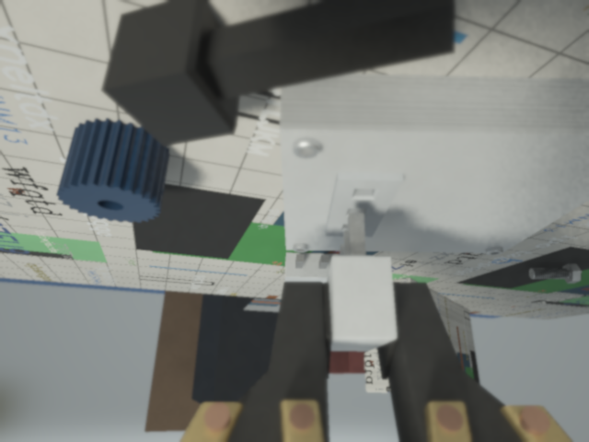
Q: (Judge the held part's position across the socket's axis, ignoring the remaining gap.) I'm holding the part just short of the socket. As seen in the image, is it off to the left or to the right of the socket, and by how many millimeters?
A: To the left, 2 mm
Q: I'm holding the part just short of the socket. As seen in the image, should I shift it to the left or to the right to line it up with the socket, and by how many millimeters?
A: To the right, 2 mm
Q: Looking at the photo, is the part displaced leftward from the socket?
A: Yes
